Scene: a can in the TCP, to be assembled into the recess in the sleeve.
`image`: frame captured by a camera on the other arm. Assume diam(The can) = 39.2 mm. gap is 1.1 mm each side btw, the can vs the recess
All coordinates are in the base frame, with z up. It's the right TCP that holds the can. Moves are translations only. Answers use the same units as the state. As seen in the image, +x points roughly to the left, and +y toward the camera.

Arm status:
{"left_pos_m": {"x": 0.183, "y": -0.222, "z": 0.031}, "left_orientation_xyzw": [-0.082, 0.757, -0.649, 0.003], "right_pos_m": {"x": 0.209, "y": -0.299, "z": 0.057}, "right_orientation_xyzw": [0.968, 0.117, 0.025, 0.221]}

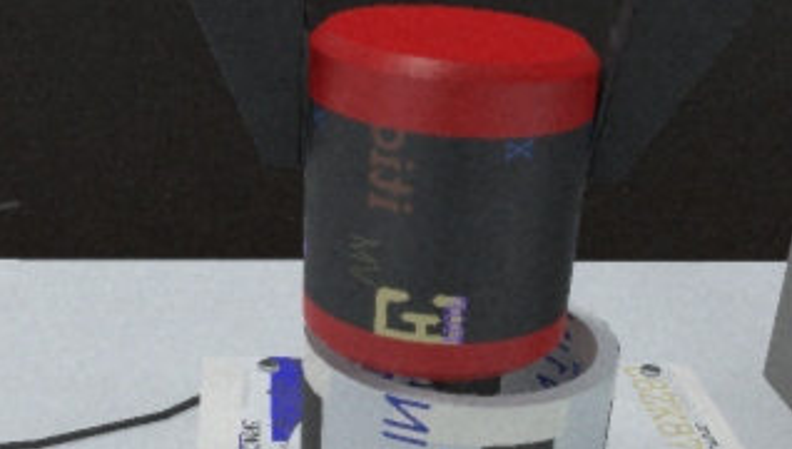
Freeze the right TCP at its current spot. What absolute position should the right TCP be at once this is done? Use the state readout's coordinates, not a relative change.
{"x": 0.209, "y": -0.299, "z": 0.057}
